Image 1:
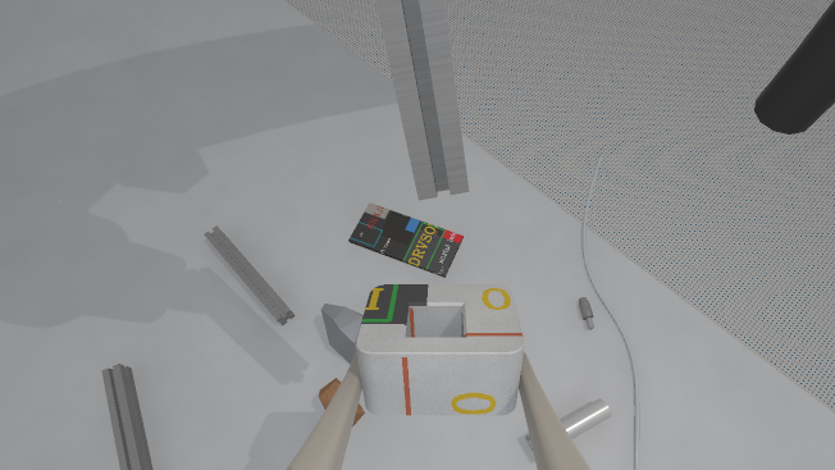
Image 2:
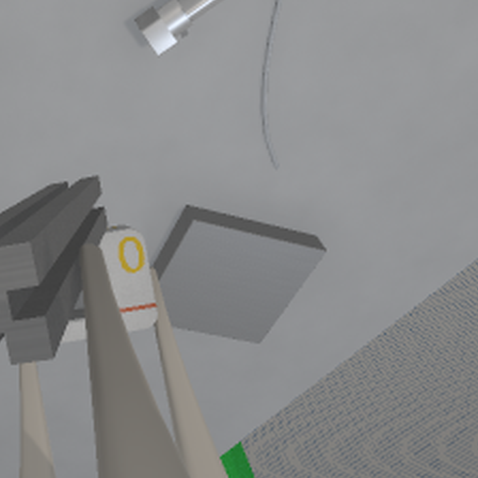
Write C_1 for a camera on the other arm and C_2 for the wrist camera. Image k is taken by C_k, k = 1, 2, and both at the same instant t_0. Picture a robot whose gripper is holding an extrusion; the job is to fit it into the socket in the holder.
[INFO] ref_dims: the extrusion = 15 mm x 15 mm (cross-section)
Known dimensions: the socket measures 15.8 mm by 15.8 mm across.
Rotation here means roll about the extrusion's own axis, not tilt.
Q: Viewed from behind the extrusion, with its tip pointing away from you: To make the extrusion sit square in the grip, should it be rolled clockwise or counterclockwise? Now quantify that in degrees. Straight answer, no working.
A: 11 degrees clockwise
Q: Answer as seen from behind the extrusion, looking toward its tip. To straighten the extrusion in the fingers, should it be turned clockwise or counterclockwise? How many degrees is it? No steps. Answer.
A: 11 degrees clockwise
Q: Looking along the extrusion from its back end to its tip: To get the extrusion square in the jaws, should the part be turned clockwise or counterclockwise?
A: clockwise
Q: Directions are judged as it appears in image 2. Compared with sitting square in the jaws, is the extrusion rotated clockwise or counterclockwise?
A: counterclockwise
